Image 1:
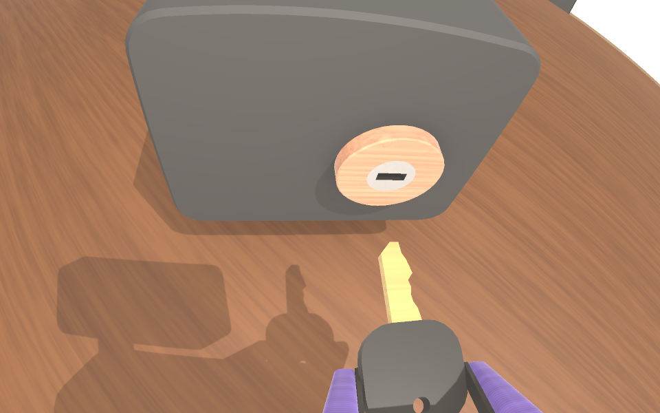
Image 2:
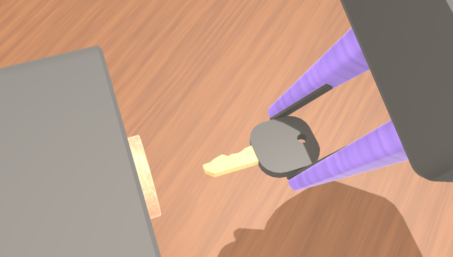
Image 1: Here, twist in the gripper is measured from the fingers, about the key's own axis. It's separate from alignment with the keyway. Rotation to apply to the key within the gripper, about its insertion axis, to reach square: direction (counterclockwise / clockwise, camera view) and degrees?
counterclockwise, 10°
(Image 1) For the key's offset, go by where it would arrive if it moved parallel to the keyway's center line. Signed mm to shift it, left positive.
-3.4 mm
